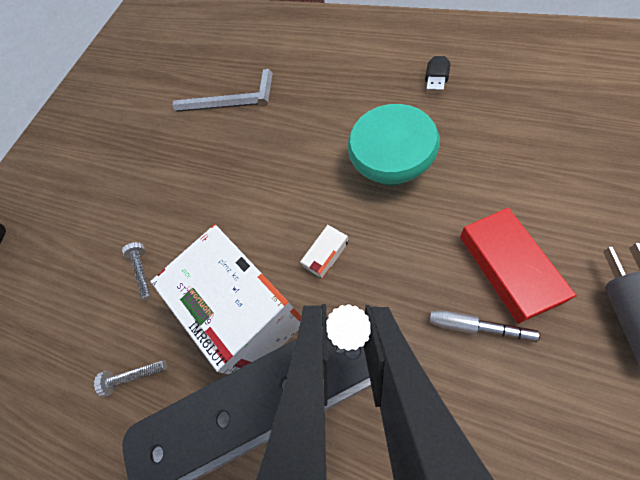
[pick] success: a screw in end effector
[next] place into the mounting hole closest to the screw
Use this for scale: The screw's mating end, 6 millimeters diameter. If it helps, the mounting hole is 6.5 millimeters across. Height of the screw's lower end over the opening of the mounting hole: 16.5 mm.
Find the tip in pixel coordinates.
(340, 345)
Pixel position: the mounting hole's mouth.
(352, 350)
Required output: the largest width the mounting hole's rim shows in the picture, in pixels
15
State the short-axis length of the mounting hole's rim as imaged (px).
14
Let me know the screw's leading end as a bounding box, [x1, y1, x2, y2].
[333, 338, 346, 352]
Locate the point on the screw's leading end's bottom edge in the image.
(340, 352)
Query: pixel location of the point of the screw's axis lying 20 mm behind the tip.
(343, 337)
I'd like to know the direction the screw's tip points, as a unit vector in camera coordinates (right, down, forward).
[0.01, 0.41, 0.91]
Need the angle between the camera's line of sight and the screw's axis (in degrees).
9
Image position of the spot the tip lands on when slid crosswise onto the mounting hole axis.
(348, 345)
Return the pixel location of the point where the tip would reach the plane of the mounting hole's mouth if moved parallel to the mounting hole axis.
(344, 351)
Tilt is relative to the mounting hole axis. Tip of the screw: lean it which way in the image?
Right
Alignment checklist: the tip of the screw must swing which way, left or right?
right
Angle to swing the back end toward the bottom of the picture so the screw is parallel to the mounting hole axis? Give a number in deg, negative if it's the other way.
-1
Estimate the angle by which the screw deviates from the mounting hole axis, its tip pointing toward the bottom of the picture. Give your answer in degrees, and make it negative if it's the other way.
-1
